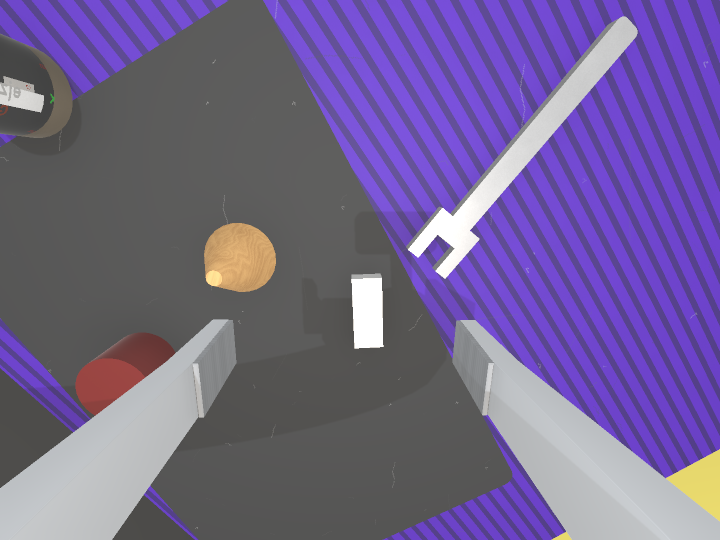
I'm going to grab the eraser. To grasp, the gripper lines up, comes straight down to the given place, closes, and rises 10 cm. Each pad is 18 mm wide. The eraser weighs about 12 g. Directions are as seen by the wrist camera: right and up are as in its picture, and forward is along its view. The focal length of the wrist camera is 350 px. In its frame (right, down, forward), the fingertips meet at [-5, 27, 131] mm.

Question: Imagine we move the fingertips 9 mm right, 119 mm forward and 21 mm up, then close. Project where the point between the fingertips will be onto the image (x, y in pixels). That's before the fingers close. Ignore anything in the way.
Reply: [365, 277]

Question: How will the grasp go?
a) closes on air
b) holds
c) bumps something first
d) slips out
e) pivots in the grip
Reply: a

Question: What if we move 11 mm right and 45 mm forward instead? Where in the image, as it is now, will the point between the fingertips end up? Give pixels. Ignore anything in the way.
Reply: [371, 323]

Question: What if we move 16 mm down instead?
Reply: [345, 383]
